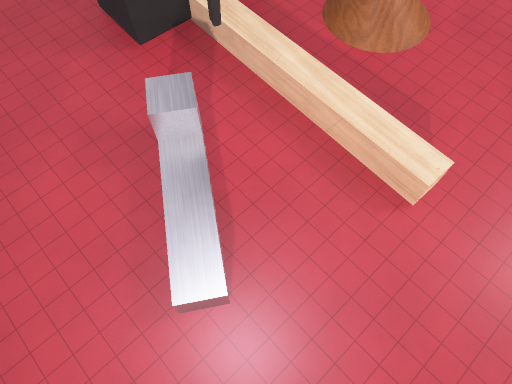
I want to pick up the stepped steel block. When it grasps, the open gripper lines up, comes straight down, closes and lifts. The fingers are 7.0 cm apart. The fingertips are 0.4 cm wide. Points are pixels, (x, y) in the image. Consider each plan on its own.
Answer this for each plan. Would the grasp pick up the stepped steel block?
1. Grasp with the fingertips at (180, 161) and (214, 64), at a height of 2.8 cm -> No
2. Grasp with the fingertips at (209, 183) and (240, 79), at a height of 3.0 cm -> No
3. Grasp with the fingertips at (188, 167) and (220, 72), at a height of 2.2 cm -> No
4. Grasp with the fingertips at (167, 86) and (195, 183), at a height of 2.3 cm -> Yes
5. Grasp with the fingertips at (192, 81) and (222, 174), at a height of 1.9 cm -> No
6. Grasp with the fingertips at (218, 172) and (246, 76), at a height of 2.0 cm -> No
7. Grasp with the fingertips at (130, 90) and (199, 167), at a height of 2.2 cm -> No
